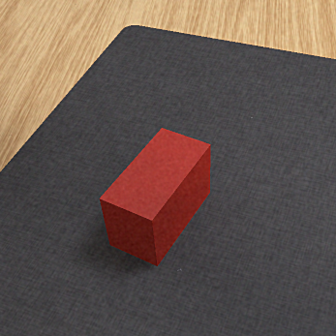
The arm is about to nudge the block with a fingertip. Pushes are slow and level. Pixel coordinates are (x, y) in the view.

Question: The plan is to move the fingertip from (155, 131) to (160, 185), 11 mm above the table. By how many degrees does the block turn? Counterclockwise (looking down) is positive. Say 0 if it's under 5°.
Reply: -15
